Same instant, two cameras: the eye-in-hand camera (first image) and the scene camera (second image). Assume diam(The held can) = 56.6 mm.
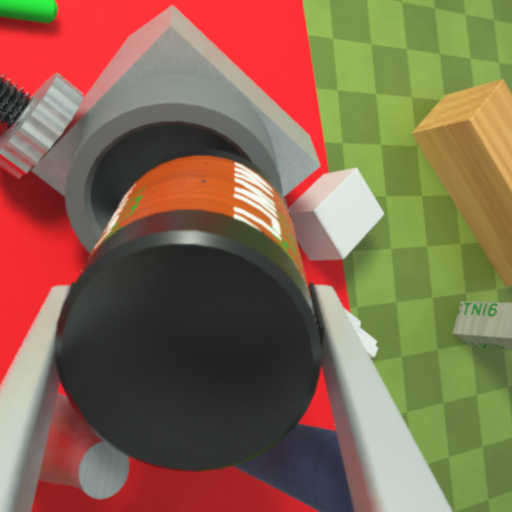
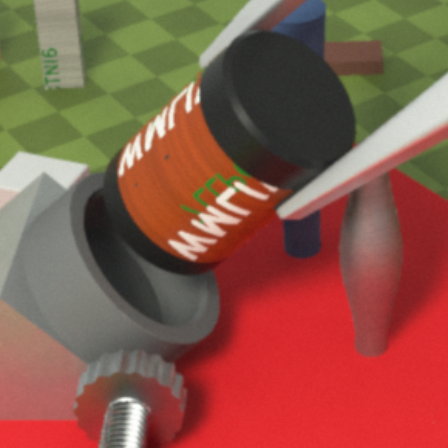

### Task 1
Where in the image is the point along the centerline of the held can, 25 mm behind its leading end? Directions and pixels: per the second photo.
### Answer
[203, 176]

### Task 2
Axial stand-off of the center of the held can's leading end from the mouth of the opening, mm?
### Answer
15 mm

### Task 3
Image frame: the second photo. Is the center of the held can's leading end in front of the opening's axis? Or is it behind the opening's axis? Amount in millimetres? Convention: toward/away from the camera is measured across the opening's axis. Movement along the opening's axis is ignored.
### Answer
6 mm behind

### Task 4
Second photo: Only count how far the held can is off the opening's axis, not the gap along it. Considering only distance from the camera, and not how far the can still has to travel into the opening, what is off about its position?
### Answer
It is too far from the camera

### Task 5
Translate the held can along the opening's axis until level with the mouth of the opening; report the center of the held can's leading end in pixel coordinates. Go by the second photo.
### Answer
[139, 232]

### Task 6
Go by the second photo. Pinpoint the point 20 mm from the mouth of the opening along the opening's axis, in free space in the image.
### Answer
[184, 225]

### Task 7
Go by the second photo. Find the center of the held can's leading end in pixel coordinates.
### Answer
[166, 209]

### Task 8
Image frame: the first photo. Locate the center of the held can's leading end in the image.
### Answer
[204, 232]

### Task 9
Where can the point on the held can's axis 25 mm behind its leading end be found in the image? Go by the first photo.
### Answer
[200, 260]

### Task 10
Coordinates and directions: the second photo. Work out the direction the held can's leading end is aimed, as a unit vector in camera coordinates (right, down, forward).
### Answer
[-0.62, 0.55, 0.56]

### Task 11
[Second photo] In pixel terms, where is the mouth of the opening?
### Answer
[147, 255]

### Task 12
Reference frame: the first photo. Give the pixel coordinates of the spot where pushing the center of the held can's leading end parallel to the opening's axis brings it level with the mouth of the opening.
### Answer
[203, 207]

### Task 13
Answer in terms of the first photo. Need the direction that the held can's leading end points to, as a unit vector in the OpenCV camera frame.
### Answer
[0.07, -0.26, 0.96]

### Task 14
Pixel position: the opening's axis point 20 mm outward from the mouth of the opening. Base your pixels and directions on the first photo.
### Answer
[172, 235]

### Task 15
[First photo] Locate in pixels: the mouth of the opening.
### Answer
[173, 202]

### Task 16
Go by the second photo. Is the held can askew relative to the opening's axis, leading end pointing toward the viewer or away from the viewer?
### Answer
Away

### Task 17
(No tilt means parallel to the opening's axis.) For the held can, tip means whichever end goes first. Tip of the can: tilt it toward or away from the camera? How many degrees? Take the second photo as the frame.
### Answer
Toward, 15°
